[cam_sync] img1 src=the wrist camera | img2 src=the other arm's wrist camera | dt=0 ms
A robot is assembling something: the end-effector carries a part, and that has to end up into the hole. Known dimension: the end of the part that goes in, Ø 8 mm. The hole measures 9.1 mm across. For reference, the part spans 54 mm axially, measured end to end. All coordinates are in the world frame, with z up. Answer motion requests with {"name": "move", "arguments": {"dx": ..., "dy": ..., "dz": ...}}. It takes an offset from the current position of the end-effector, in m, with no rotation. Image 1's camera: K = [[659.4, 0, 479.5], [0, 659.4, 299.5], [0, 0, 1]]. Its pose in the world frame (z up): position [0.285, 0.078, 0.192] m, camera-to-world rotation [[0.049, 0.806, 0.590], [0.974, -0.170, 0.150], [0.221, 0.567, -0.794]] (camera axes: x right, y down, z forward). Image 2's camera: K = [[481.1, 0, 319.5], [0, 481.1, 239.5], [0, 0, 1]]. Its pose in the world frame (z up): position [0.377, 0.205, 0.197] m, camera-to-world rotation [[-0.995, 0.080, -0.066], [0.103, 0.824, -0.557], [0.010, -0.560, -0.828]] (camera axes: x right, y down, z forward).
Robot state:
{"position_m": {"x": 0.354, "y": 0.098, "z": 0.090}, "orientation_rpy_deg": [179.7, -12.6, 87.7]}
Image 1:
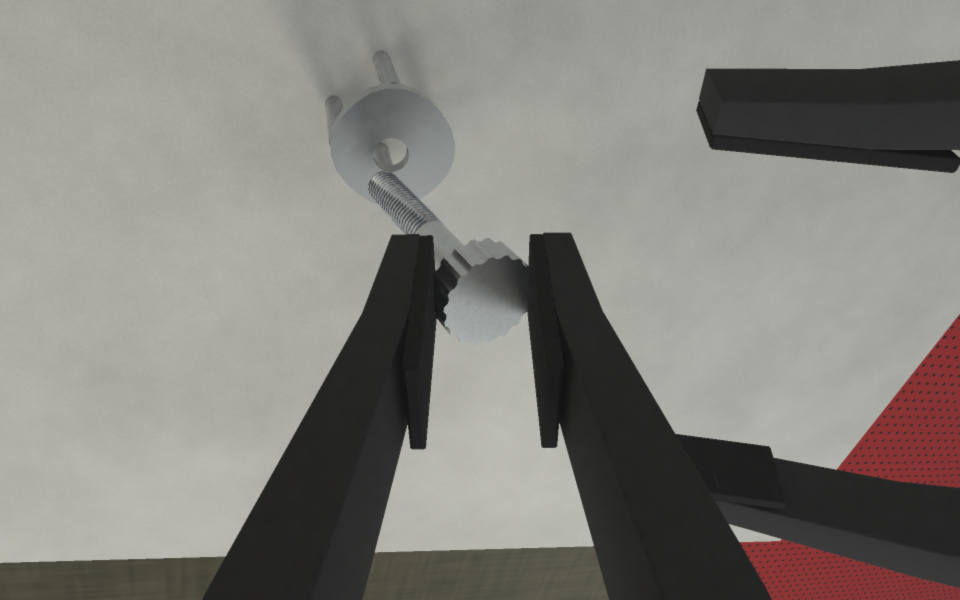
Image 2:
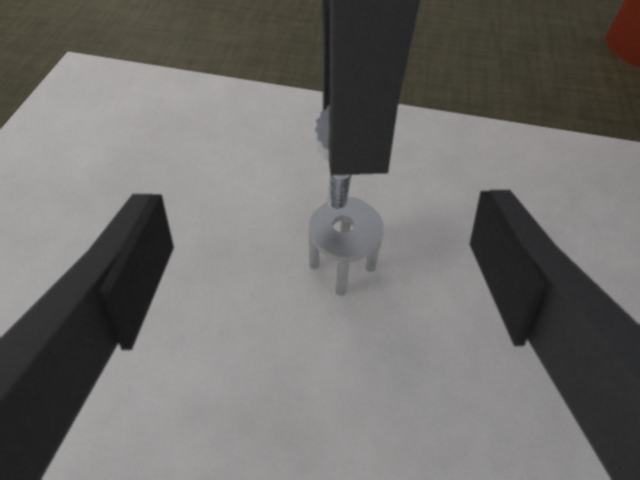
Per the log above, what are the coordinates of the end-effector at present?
{"x": 0.354, "y": 0.098, "z": 0.090}
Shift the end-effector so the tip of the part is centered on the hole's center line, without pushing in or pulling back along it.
{"name": "move", "arguments": {"dx": -0.003, "dy": 0.004, "dz": 0.000}}
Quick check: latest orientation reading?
[179.7, -12.6, 87.7]
